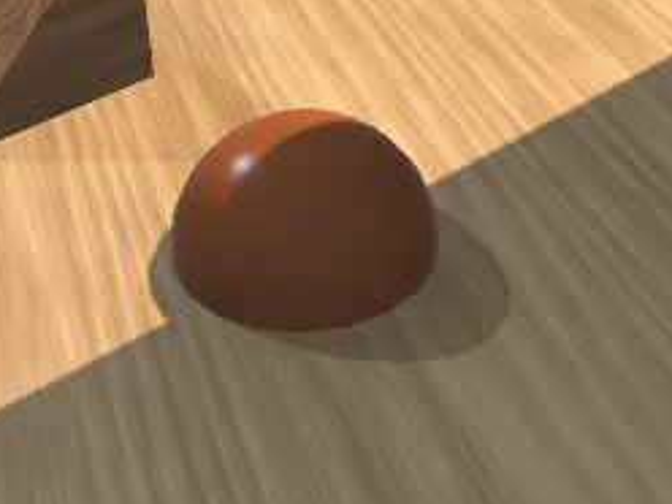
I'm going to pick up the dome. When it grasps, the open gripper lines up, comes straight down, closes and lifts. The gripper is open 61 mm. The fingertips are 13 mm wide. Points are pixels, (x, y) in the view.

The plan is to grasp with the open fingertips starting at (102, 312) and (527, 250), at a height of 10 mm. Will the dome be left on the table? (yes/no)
yes
